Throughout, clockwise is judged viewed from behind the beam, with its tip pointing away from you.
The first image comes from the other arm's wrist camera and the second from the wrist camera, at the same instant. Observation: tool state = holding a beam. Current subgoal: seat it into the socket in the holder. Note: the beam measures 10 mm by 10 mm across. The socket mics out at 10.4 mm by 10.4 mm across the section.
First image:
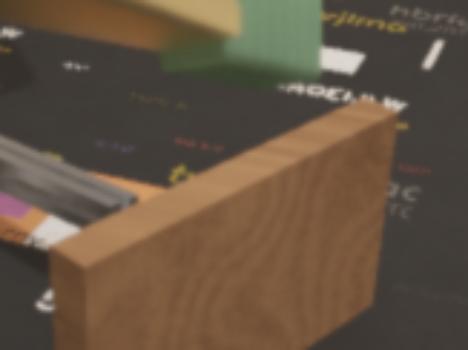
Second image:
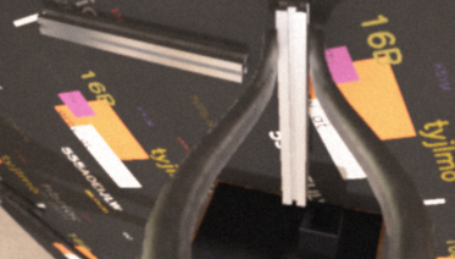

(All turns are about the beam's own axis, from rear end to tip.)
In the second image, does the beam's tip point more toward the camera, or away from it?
Away
